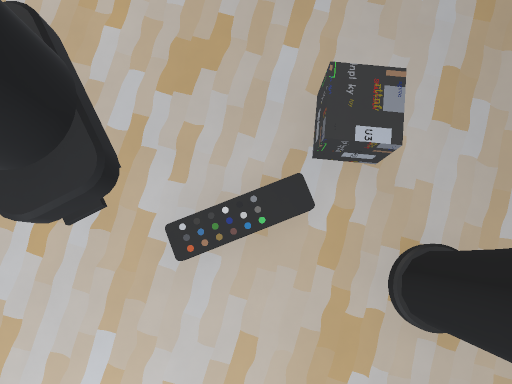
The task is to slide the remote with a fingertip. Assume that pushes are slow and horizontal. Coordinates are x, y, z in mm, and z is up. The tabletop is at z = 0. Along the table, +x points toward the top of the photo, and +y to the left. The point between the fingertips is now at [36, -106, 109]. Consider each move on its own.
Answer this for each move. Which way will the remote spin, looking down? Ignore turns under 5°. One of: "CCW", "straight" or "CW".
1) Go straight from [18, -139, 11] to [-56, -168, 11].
CCW
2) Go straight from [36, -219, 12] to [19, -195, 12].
straight
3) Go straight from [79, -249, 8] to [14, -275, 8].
CW
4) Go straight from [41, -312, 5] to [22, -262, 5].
straight
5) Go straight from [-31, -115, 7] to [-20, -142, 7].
straight
